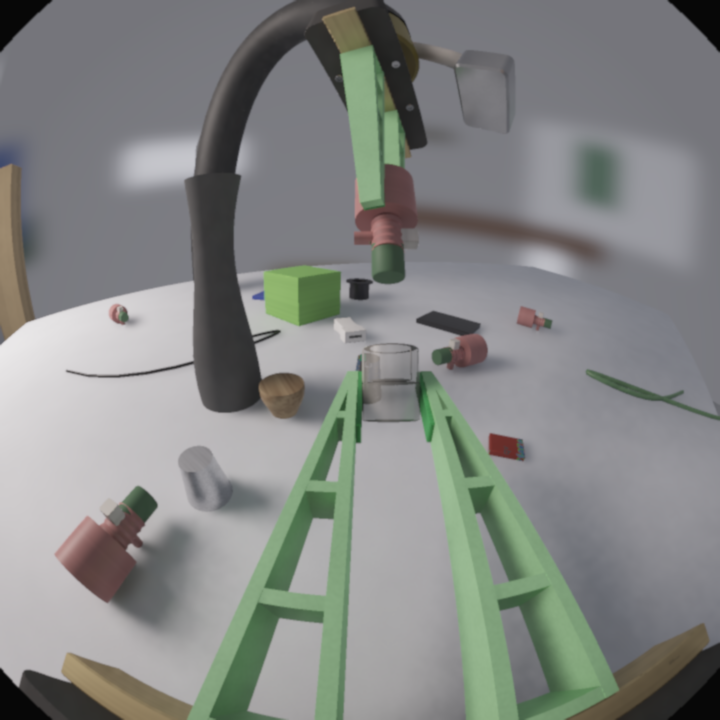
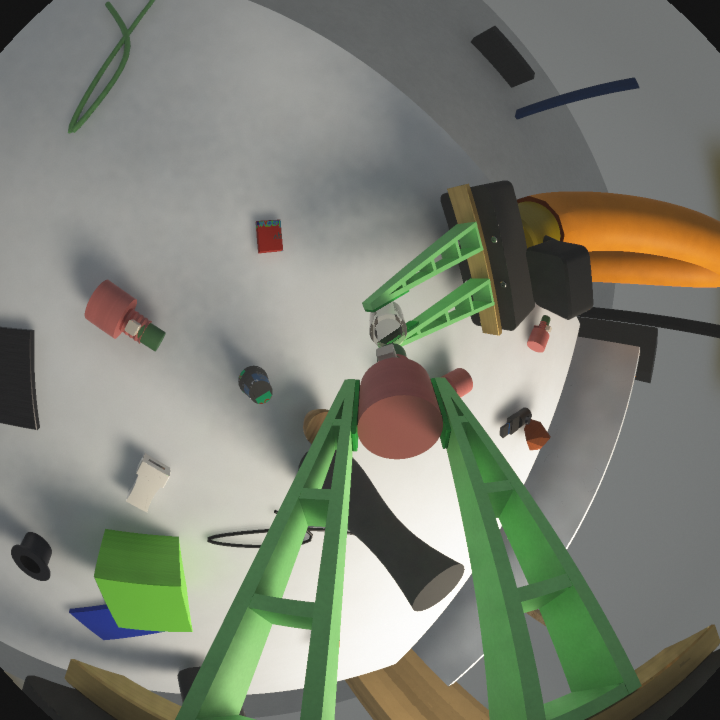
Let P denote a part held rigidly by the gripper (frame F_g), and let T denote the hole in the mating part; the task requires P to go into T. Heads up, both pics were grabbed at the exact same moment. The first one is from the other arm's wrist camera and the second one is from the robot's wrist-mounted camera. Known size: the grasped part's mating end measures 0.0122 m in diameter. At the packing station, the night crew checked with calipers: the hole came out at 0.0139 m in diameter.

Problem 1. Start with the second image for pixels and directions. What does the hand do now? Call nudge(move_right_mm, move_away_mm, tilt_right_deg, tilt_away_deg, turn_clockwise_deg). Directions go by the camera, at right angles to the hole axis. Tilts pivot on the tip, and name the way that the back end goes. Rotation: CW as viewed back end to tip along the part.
nudge(0.0, 0.0, 0, 0, 0)
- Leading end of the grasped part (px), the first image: (388, 278)
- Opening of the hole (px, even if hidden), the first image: (390, 348)
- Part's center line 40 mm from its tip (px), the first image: (385, 193)
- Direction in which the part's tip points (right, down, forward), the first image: [0.00, 0.99, -0.15]
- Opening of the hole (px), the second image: (388, 331)
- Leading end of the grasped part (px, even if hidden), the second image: (391, 355)
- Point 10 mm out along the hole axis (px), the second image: (389, 339)
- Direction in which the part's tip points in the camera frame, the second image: [0.04, -0.47, 0.88]
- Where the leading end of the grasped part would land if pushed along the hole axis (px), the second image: (388, 331)
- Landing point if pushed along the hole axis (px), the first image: (390, 348)
